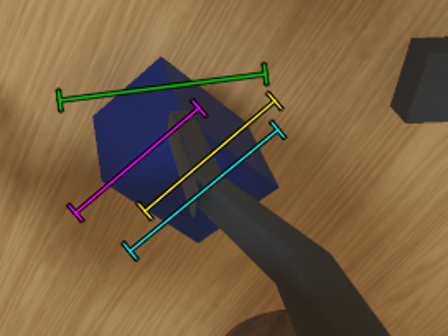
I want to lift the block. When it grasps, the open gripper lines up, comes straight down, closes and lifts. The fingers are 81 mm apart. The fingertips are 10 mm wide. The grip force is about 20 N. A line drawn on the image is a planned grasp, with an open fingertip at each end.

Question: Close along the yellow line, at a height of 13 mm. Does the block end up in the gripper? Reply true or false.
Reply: true
